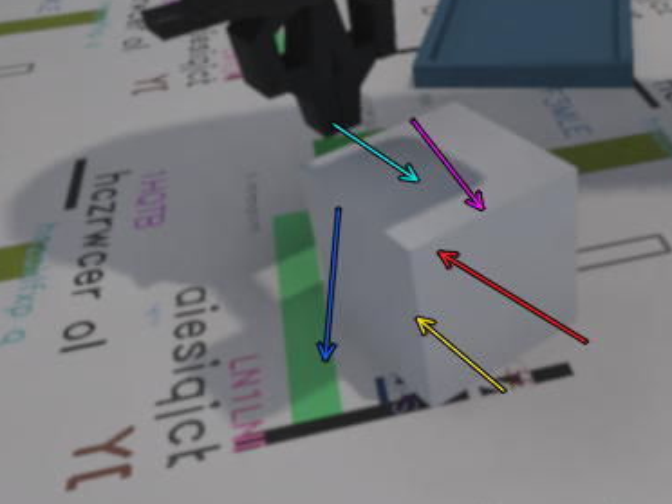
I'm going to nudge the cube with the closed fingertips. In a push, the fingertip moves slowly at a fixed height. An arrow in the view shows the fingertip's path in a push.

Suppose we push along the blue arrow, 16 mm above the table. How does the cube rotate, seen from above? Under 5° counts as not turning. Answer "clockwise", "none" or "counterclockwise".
counterclockwise

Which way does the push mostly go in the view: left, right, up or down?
down

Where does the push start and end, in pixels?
From (338, 209) to (325, 359)
